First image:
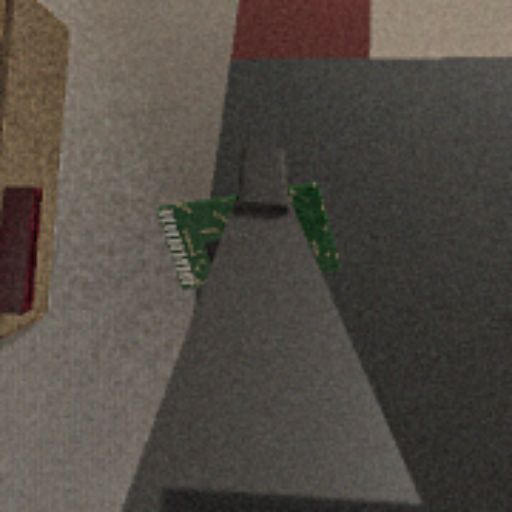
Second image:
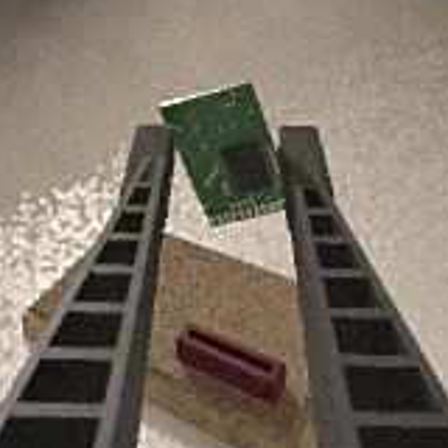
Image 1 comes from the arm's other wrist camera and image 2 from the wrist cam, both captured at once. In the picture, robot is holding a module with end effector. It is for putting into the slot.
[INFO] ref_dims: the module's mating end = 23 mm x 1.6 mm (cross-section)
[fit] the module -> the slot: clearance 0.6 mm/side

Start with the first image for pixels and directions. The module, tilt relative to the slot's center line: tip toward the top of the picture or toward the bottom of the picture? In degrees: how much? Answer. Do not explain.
9° down
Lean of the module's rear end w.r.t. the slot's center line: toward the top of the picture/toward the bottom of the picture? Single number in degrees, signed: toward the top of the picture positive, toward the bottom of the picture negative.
9
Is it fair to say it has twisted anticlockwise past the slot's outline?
Yes
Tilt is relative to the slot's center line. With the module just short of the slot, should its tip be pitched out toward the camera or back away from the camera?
Out toward the camera
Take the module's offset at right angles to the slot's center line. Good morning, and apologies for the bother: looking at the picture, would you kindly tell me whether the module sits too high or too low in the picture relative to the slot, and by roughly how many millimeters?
Too high, by 1.1 mm
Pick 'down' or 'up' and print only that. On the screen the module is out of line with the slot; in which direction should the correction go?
down
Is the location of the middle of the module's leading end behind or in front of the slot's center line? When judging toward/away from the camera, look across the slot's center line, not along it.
behind
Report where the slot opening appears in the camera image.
[33, 248]
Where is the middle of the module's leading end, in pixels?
[170, 249]
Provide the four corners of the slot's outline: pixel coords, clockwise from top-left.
[36, 195], [40, 195], [30, 302], [26, 304]
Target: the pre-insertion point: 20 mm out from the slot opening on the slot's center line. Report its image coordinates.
[118, 252]
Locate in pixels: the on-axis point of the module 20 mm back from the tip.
[245, 238]
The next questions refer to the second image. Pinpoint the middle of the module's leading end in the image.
[253, 216]
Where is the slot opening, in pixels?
[228, 350]
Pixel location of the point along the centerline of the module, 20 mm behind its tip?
[230, 158]
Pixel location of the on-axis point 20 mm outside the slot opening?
[226, 286]
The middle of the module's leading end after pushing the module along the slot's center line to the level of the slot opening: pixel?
[256, 307]
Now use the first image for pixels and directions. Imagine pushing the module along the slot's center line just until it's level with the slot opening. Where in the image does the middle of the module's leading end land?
[54, 244]
